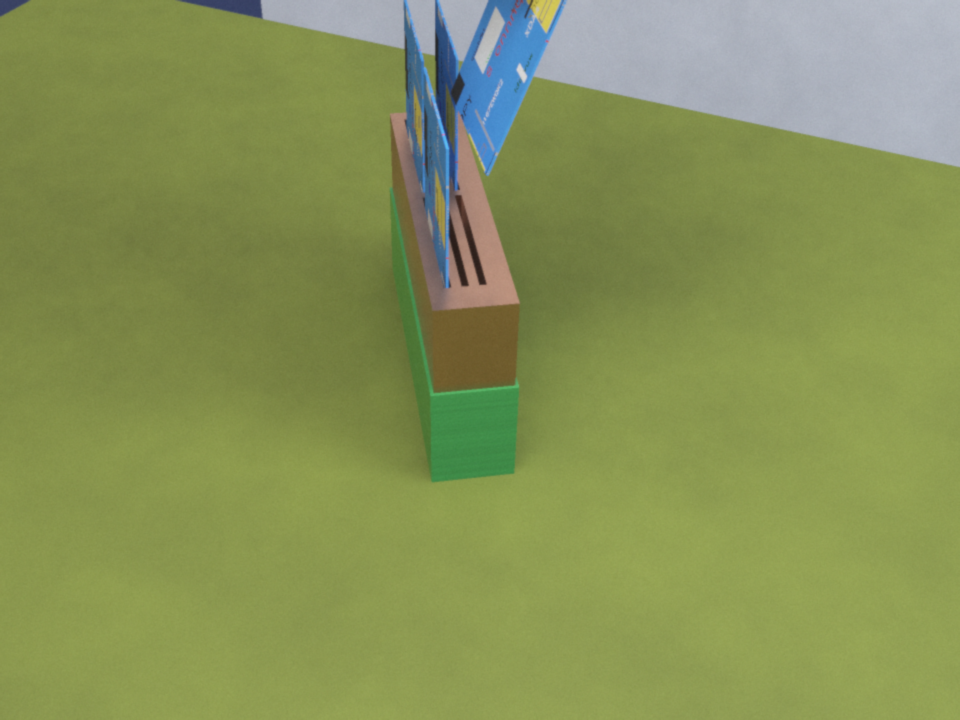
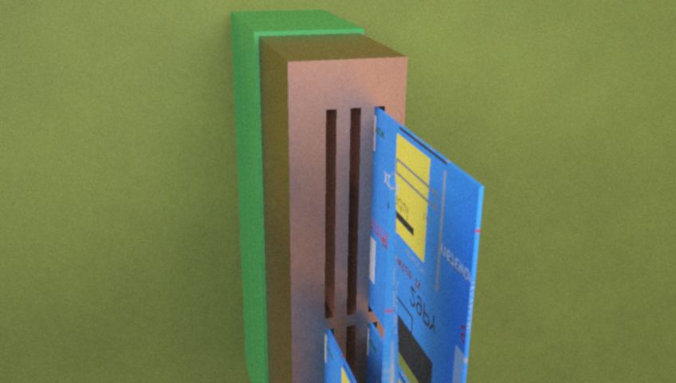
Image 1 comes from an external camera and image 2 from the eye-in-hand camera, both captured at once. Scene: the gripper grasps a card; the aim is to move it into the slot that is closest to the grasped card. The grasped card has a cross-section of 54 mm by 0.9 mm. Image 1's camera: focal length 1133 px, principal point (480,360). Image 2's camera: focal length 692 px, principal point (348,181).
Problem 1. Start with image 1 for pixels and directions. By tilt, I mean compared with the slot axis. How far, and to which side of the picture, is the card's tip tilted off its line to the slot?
21° to the left
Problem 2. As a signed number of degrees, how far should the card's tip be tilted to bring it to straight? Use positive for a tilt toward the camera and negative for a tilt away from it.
-5°
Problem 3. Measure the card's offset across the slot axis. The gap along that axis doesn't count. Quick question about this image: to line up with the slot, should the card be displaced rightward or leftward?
It should be displaced rightward.
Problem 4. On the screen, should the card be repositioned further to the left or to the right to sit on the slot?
It should be repositioned further to the right.
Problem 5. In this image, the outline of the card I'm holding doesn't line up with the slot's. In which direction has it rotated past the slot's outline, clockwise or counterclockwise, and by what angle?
Counterclockwise, 3°.
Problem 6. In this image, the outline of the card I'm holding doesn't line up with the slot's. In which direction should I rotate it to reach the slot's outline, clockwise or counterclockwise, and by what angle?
Clockwise, 3°.
